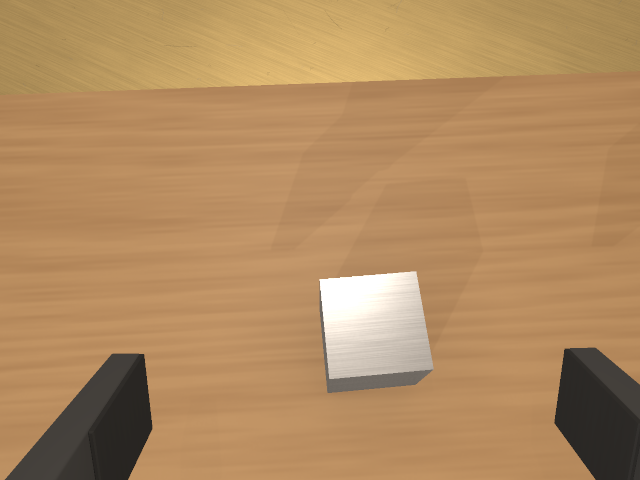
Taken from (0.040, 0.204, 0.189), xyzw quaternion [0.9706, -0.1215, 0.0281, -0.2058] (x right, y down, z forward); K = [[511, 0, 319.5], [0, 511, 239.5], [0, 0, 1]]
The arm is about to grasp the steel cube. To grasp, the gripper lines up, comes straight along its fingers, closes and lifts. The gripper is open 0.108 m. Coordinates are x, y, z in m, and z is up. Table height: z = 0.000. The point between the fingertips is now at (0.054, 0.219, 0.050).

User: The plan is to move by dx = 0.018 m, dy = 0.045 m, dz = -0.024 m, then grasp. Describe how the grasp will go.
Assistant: It's held firmly, and lifts cleanly.

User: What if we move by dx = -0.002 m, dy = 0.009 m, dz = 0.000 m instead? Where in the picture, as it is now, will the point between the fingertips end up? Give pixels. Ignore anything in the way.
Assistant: (337, 358)
